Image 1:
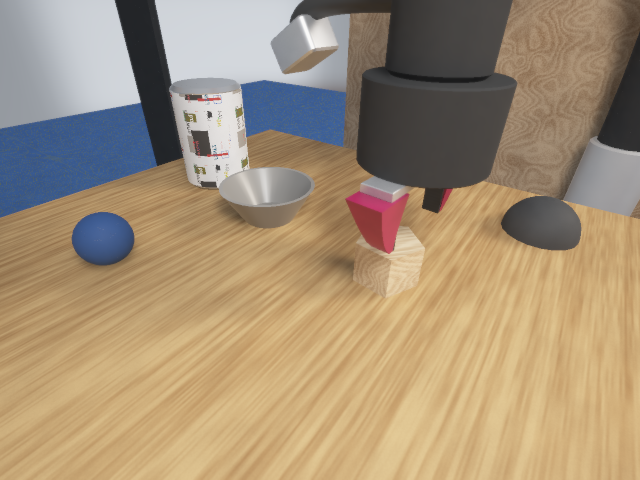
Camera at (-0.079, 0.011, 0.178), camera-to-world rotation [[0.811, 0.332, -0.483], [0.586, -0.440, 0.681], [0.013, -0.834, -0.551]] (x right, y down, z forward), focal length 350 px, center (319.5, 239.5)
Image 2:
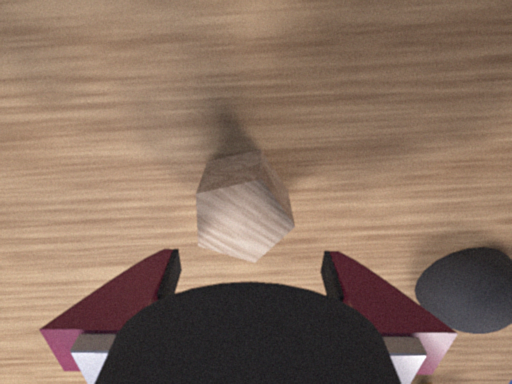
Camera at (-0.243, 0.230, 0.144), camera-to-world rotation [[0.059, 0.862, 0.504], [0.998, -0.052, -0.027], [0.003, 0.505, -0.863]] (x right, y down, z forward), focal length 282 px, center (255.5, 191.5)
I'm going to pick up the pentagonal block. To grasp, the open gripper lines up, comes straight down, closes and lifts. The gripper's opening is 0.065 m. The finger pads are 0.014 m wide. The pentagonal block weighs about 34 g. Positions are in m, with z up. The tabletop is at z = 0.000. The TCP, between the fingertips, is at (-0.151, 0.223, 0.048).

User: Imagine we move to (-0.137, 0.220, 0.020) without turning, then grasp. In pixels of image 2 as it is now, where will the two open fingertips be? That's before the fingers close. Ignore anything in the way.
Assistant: (190, 243) and (304, 244)

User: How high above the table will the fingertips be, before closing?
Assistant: 0.020 m

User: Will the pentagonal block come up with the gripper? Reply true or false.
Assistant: false

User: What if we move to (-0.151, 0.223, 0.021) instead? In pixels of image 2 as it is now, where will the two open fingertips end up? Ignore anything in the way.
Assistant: (192, 224) and (311, 225)

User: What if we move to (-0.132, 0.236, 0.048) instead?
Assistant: (213, 286) and (345, 288)
